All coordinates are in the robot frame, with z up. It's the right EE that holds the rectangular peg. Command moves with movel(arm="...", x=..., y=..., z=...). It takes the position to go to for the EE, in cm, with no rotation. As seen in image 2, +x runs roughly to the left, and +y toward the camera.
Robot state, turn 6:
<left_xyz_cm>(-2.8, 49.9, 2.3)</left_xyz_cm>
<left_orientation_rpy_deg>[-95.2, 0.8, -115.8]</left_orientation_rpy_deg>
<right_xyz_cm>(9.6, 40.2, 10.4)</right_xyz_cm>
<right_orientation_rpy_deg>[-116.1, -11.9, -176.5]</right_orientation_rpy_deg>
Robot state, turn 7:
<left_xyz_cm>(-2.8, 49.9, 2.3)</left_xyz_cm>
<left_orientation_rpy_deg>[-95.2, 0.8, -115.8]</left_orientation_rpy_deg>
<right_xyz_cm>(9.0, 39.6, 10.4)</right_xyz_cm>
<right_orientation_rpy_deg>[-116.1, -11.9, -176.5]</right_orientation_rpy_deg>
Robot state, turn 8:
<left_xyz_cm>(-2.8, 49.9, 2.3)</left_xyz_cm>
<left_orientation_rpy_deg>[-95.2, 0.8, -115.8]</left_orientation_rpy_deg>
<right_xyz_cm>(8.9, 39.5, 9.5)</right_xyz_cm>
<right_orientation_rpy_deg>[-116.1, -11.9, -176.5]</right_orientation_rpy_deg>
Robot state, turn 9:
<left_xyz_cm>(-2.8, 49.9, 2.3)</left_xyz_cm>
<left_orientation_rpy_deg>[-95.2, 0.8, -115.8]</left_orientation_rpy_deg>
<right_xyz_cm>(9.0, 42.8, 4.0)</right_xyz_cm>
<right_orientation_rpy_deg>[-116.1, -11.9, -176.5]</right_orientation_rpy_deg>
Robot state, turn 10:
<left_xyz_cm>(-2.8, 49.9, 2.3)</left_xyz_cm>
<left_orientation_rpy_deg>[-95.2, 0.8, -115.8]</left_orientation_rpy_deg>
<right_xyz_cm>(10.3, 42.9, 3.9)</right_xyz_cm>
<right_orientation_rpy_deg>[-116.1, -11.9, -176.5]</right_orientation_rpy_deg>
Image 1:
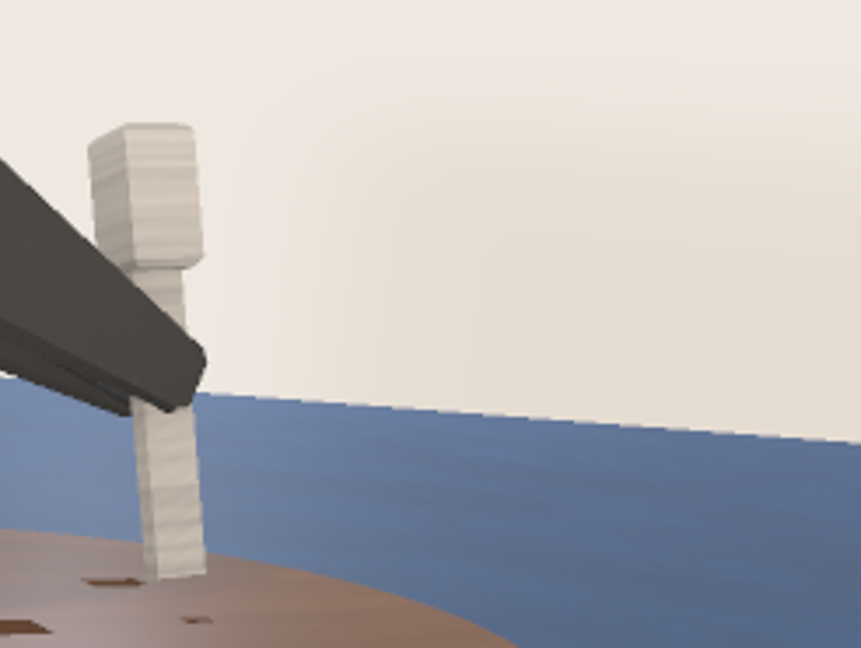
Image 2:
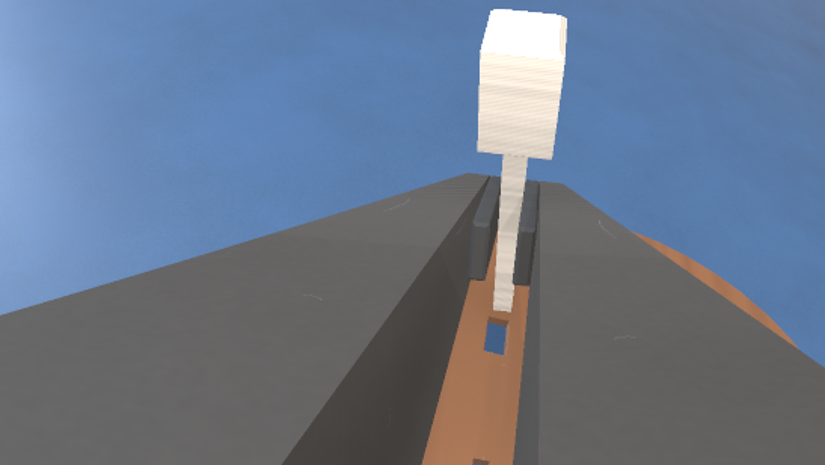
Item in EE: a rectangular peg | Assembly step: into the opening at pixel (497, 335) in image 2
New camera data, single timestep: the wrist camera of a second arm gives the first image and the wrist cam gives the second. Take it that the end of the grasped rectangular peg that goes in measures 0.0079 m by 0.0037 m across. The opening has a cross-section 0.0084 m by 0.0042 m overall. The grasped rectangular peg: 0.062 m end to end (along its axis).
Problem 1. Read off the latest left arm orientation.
[-95.2, 0.8, -115.8]
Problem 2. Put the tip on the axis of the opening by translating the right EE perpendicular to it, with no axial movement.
movel(arm="right", x=10.3, y=43.9, z=3.9)
